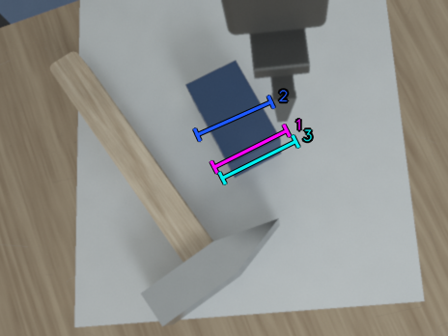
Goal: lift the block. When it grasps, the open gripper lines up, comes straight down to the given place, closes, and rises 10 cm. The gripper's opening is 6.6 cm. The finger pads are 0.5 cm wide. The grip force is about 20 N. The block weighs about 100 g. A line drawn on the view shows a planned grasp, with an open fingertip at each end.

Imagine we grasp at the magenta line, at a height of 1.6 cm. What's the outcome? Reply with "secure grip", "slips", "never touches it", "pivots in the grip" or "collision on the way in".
secure grip
